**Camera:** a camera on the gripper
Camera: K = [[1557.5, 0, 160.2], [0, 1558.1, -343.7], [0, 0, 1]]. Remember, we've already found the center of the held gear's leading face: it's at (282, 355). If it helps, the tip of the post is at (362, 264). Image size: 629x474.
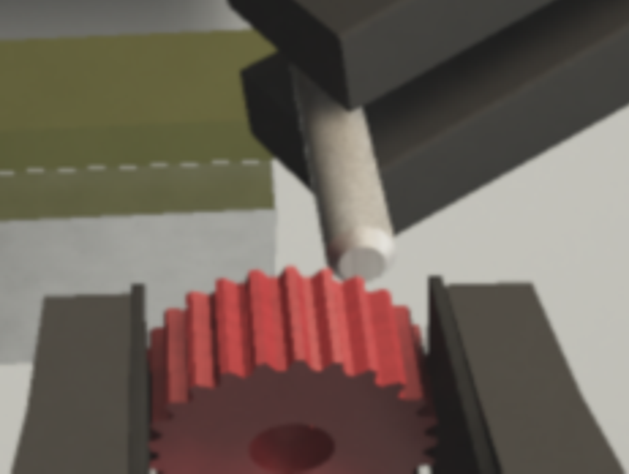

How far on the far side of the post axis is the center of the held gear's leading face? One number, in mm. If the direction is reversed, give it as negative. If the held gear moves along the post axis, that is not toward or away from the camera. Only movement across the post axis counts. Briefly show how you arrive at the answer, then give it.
Leading end at (282, 355), post at (362, 264)
Gap along the axis ≈ 9.4 mm
Pushed straight on, it lands at (270, 264)
Its miss has a component of 14.9 px to the near side
Scale that way ≈ 9.67 px/mm
Offset = 14.9 / 9.67 = 1.5 mm
So: -1.5

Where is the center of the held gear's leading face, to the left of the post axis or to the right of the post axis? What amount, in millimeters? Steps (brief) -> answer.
Leading end at (282, 355), post at (362, 264)
Gap along the axis ≈ 9.4 mm
Pushed straight on, it lands at (270, 264)
Its miss has a component of 90.8 px left
Scale that way ≈ 12.35 px/mm
Offset = 90.8 / 12.35 = 7.4 mm
So: Left, 7.4 mm

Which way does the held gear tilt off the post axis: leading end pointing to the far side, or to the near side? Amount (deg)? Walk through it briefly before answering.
If it were straight, the held gear would be seen about 46° from end-on
It's seen about 57° from end-on
Its rear end leans 57 - 46 = 11° to the far side, so its leading end points to the near side
So: Near side, 11 degrees
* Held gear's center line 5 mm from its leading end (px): (288, 418)
